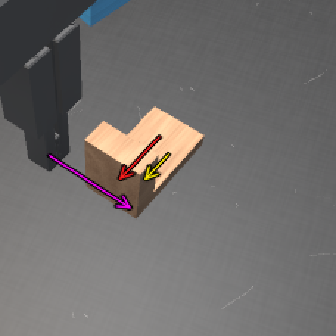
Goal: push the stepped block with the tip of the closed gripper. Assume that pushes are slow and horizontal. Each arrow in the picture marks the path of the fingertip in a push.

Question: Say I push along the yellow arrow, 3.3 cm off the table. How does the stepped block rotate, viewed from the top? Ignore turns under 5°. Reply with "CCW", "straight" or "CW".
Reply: CW
